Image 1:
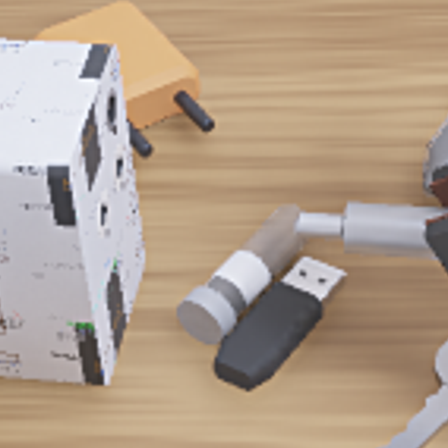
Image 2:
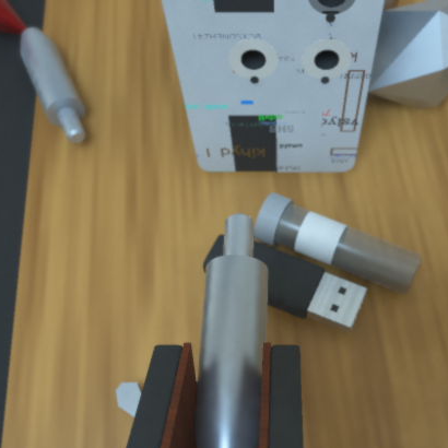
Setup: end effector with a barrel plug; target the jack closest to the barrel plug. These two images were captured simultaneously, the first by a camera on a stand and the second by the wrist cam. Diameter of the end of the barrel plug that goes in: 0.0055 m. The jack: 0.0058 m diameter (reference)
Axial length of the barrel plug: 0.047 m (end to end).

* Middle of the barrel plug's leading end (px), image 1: [296, 224]
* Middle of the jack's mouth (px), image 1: [103, 214]
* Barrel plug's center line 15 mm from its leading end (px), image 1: [365, 228]
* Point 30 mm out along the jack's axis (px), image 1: [234, 223]
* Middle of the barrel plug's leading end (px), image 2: [239, 219]
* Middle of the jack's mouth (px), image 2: [253, 59]
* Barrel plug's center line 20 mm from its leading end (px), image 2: [234, 315]
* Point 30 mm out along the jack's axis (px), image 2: [249, 166]
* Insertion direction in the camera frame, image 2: [0.00, -0.91, 0.42]
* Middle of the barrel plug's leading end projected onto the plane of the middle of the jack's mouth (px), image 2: [247, 52]
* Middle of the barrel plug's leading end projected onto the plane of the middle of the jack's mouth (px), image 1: [101, 211]
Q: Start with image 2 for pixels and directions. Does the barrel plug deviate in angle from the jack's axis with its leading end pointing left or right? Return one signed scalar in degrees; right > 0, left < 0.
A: 0
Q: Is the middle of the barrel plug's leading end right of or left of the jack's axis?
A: Left
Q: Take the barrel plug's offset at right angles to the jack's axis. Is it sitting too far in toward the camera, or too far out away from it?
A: Too far in toward the camera
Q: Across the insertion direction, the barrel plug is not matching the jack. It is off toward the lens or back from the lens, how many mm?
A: Toward the lens, 1.9 mm.
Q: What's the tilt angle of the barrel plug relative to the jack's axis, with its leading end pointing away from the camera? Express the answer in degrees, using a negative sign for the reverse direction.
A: 0
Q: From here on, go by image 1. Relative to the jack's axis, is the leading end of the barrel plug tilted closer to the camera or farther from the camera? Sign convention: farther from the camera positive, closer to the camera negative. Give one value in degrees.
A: 1
